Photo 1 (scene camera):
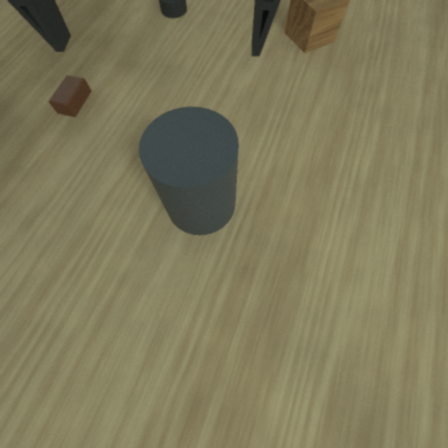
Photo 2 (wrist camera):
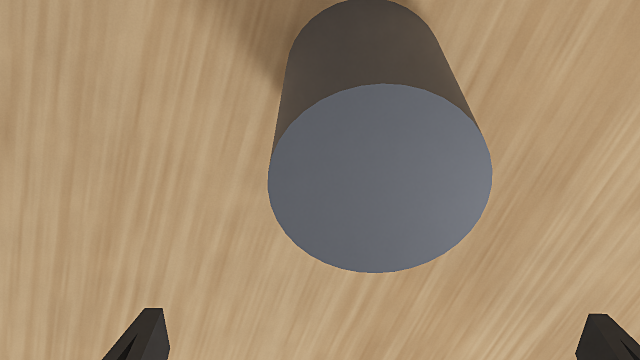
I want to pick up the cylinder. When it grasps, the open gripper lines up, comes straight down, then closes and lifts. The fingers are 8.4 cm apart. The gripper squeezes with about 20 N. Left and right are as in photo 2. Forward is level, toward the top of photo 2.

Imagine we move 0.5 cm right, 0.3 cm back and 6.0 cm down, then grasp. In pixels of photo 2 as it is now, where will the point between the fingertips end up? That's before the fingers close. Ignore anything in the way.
[376, 184]

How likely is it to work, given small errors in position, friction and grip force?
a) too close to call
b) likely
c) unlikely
a

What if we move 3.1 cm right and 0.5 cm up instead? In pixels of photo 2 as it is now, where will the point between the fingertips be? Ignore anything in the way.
[533, 354]

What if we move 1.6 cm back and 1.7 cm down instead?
[366, 325]

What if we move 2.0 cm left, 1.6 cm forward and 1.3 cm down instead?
[277, 230]
